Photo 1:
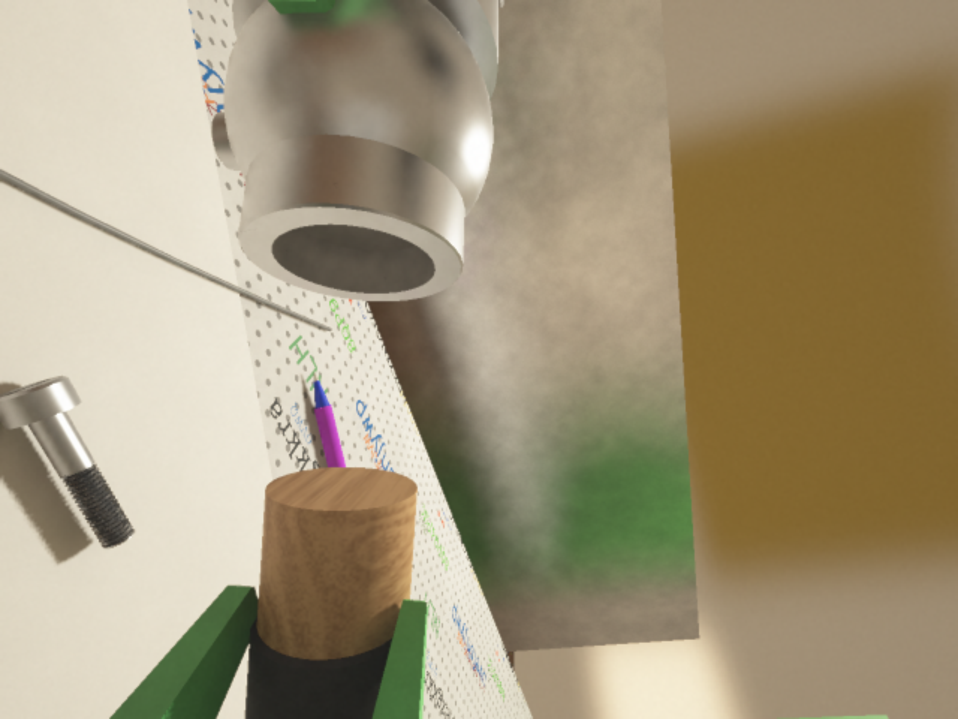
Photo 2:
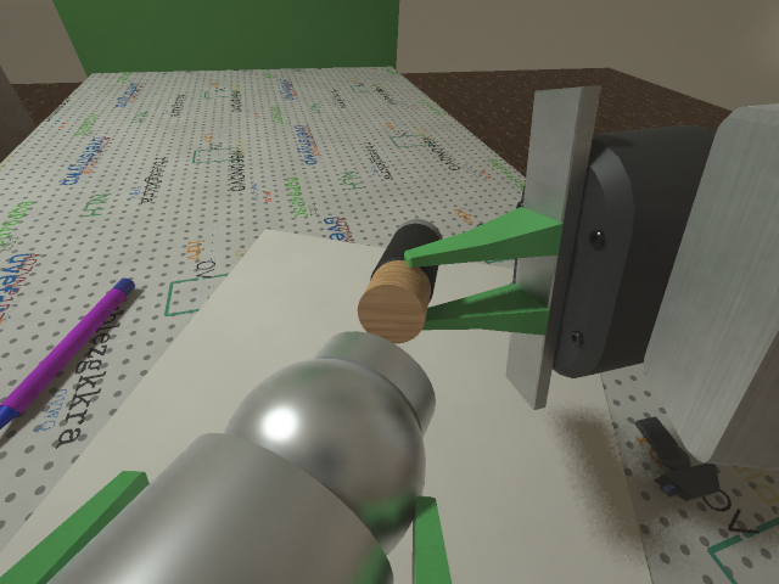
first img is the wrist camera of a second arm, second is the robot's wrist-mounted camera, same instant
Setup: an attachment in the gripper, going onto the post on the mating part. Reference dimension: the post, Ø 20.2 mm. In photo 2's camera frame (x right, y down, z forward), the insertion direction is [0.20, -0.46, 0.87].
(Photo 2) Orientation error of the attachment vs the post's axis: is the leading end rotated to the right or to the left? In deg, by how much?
Right, 12°
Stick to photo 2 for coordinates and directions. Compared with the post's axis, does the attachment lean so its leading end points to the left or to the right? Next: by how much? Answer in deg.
Right, 12°
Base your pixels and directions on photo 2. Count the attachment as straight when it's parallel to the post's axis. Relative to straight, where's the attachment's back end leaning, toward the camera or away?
It's leaning away from the camera.
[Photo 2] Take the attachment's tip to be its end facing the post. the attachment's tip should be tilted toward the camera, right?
no
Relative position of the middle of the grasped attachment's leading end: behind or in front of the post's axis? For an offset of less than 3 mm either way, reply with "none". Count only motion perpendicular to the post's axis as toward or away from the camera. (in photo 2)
none
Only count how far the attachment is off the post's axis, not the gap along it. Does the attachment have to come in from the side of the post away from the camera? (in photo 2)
No
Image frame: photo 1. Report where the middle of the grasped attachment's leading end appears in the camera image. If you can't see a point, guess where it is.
[356, 264]
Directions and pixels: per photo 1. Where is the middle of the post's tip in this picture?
[344, 485]
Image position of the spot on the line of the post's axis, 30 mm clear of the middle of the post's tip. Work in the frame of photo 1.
[358, 269]
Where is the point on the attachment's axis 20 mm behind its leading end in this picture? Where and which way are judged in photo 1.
[367, 134]
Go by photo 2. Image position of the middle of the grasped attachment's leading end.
[374, 383]
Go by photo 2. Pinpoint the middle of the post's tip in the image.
[390, 315]
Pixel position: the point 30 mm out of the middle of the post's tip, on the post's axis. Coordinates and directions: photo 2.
[364, 383]
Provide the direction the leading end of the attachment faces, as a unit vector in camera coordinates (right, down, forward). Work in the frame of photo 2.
[0.42, -0.49, 0.77]
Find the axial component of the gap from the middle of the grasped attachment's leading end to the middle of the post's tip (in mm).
30 mm
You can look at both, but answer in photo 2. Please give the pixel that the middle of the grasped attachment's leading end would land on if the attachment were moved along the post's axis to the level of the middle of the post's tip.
[398, 314]
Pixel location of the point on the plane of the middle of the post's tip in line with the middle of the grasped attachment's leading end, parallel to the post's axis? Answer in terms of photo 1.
[342, 490]
